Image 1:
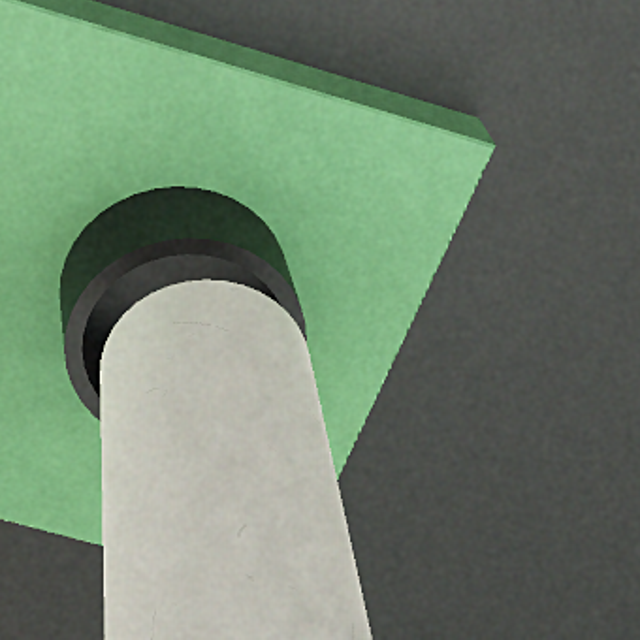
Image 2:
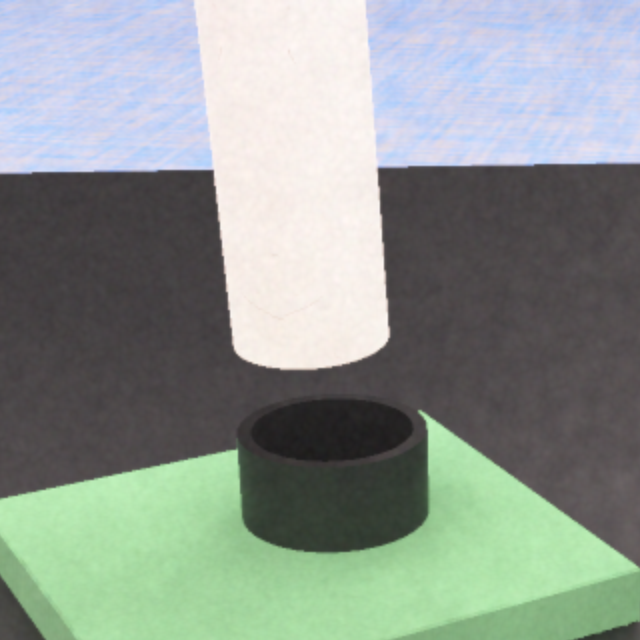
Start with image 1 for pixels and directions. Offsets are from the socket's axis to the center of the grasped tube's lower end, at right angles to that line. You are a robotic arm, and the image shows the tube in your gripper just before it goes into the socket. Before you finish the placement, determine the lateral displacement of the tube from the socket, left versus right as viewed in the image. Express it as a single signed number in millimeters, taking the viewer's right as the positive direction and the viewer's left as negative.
+2 mm
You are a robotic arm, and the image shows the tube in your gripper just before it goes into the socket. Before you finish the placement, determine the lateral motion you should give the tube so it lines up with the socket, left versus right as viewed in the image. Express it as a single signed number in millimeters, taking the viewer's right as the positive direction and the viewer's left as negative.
-2 mm
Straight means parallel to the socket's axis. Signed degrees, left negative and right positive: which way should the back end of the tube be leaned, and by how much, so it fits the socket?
+2.9°
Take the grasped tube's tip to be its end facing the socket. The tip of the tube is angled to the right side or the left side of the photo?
It is angled to the right side.
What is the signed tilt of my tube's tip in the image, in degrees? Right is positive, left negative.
2.9°
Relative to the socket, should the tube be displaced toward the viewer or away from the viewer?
Away from the viewer
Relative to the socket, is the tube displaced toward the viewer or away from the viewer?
Toward the viewer
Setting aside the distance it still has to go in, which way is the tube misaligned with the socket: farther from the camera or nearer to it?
Nearer
